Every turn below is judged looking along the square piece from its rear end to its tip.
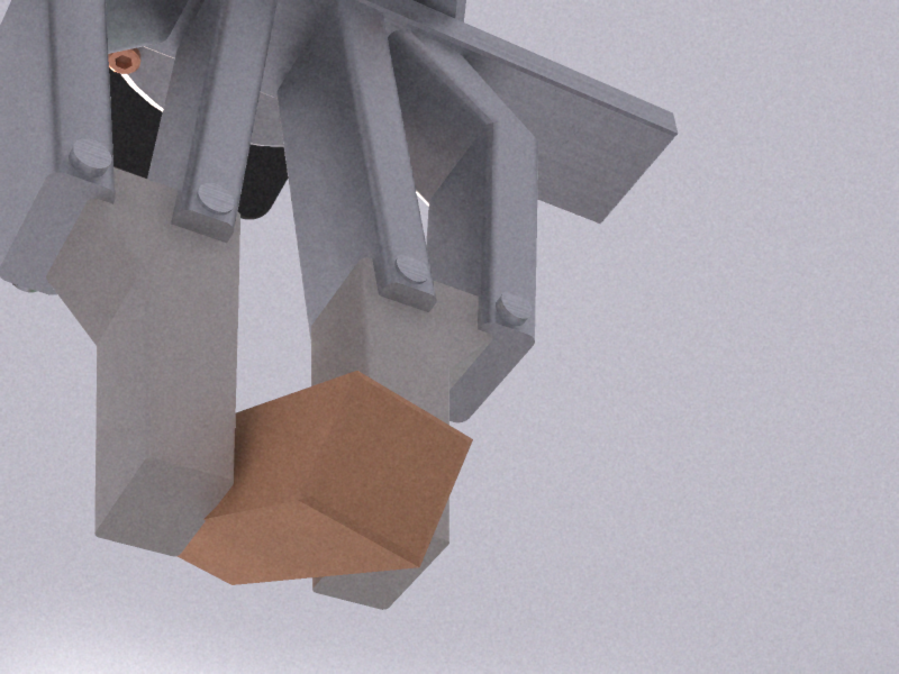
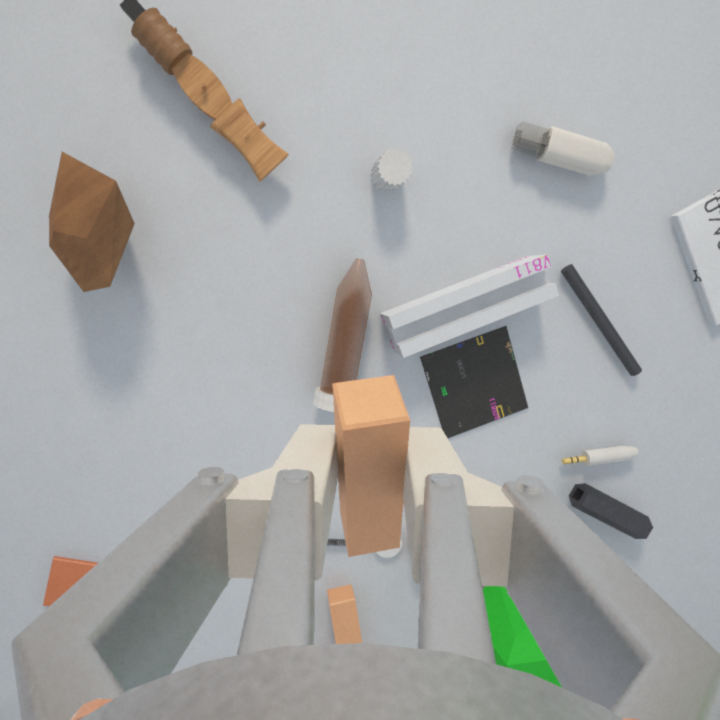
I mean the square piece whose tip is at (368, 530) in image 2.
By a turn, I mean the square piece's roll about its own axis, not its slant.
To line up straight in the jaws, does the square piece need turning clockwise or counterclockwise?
Clockwise
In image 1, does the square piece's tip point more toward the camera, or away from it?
Toward
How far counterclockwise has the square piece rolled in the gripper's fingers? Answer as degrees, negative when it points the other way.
13
